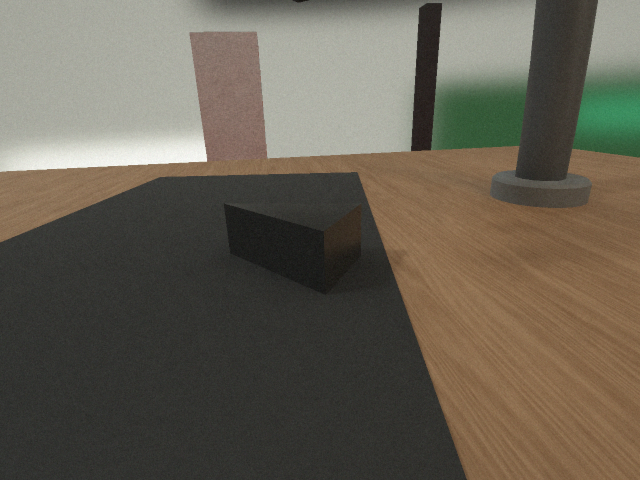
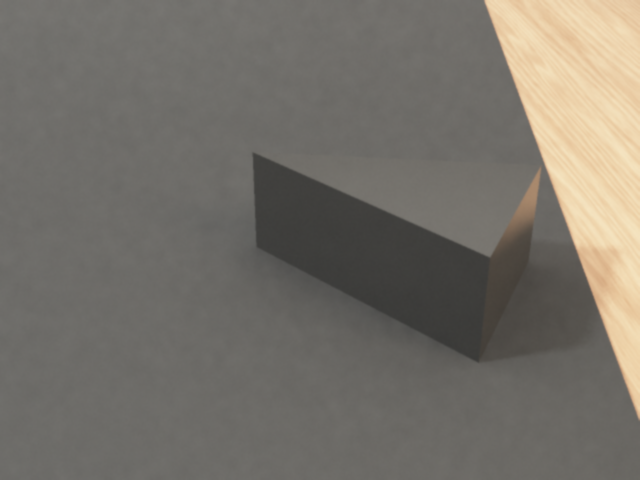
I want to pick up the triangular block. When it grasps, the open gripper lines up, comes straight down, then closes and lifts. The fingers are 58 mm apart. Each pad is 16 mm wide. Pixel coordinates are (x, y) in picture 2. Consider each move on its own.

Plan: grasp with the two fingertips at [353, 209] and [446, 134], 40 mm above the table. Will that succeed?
No.

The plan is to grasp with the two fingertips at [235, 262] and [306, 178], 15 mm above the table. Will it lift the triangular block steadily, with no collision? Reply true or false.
true

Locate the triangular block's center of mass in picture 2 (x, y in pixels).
[420, 238]

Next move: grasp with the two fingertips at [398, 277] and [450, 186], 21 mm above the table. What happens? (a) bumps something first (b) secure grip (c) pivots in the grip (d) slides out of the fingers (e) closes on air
b

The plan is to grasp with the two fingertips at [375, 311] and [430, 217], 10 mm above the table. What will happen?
It's held firmly, and lifts cleanly.

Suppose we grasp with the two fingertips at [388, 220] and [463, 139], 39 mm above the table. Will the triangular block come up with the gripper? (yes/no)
no

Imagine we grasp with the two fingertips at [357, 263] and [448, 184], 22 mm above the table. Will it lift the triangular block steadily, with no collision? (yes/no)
yes

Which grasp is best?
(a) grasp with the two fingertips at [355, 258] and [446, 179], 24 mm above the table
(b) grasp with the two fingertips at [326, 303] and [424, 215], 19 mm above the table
(a)

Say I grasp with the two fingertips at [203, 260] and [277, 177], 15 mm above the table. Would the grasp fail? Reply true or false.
false
